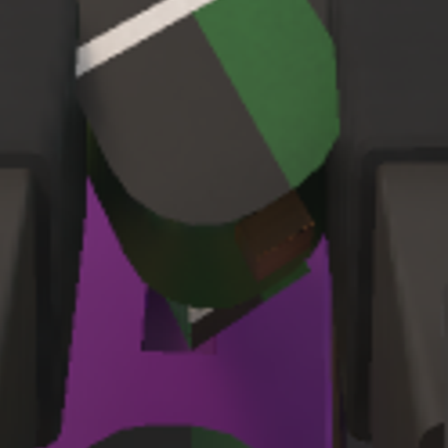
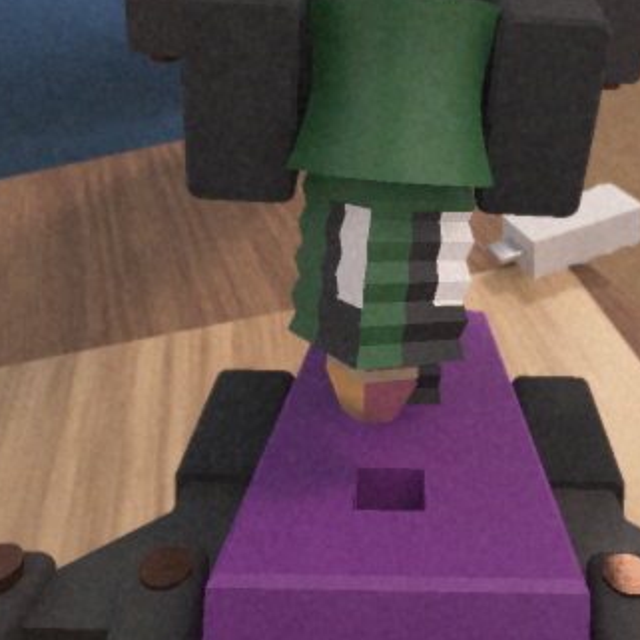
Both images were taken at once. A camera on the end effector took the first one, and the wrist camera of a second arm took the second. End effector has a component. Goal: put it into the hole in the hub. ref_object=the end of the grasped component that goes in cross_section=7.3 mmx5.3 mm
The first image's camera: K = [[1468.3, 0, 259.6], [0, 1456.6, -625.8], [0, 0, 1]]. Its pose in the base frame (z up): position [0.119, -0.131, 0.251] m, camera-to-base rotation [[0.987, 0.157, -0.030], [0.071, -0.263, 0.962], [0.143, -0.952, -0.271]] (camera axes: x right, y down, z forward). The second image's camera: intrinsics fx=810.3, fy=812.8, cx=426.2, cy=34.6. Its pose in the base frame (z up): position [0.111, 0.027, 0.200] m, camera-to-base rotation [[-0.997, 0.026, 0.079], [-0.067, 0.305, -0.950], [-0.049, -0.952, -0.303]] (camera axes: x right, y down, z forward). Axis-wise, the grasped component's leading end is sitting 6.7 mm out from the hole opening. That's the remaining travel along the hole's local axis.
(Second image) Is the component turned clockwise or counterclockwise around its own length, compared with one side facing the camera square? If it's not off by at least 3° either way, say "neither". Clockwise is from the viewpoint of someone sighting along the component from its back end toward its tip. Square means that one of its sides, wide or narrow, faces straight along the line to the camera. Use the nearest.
Counterclockwise
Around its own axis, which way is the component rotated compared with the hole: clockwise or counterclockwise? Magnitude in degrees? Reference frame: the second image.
31.9° counterclockwise
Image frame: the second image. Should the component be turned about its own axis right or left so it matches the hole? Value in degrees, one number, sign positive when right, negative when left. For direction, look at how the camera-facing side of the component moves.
-31.9
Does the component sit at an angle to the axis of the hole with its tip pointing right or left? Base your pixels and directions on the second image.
Left
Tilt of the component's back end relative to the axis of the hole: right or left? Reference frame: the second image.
Right
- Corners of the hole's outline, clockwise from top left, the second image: (357, 467), (424, 468), (425, 511), (351, 509)
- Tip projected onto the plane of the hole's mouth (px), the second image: (364, 493)
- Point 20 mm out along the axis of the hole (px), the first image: (187, 202)
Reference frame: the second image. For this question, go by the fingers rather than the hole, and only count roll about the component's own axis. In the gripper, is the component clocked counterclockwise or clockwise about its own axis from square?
Counterclockwise
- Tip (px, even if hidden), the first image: (211, 254)
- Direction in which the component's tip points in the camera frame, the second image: [-0.08, 0.99, -0.13]
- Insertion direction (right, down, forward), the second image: [-0.03, 1.00, -0.09]
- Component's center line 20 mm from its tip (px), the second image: (386, 191)
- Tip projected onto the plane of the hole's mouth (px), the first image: (208, 285)
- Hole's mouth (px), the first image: (181, 298)
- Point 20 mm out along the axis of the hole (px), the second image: (396, 263)
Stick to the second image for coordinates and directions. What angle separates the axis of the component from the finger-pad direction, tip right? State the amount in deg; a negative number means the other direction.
-1.4
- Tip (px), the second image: (366, 415)
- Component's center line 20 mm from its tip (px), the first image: (206, 161)
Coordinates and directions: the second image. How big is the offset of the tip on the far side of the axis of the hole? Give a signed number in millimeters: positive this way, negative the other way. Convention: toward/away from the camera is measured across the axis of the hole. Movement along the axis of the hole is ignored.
-1
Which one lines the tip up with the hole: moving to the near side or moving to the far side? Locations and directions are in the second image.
Far side
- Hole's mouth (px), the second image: (390, 488)
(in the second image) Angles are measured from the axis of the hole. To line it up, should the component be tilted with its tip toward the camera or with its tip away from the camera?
Tilt it 2.0° with its tip away from the camera.
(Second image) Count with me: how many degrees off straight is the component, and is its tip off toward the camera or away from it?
2.0 degrees, toward the camera.
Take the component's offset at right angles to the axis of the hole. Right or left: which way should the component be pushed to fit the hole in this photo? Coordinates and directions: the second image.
It should be pushed to the right.
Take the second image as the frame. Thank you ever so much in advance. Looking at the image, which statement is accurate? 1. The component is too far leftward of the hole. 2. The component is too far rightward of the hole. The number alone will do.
1
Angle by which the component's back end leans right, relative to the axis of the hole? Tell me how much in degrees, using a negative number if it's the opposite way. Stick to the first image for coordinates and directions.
-3.0
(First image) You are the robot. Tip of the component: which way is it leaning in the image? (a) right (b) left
a
